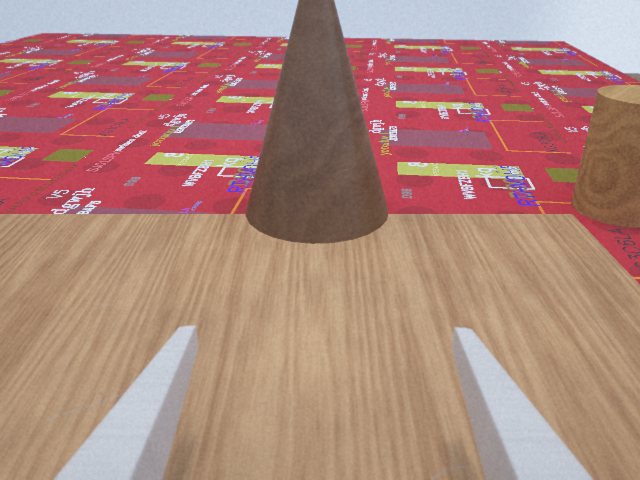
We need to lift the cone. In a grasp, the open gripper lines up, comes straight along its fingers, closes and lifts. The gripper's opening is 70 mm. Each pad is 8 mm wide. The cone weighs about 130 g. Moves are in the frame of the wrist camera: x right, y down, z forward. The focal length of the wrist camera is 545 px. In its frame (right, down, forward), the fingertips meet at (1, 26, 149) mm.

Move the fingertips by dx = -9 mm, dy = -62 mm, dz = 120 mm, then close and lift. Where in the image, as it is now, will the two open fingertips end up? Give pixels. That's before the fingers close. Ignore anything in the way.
(232, 166) and (374, 167)

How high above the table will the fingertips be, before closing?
31 mm

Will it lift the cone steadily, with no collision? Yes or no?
No

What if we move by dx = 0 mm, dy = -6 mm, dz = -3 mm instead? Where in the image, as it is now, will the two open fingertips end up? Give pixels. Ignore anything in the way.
(195, 313) and (455, 315)

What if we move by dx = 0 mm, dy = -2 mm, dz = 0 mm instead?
(197, 328) and (452, 330)

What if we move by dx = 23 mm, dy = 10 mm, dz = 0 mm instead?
(282, 373) and (538, 375)
